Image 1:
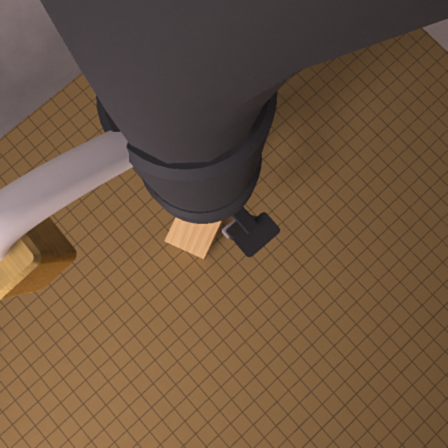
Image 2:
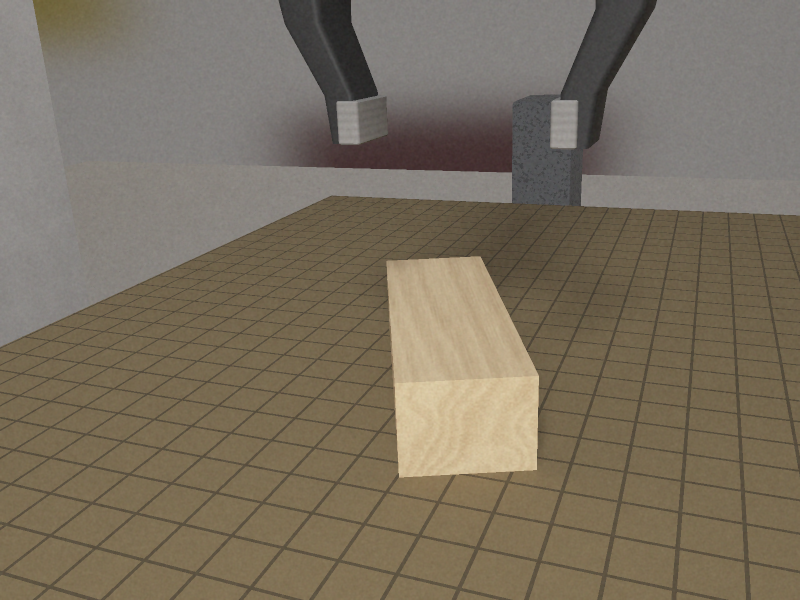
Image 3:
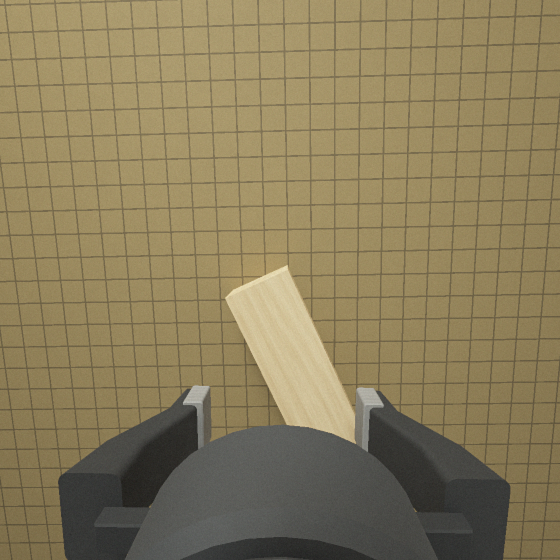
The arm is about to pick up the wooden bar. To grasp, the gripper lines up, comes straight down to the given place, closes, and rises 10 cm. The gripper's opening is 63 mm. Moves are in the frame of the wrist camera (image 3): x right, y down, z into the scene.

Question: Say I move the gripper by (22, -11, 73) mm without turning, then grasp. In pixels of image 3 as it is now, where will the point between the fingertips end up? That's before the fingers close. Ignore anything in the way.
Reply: (315, 350)

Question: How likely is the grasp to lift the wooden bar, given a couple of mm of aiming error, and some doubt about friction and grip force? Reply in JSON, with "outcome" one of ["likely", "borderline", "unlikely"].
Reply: {"outcome": "unlikely"}
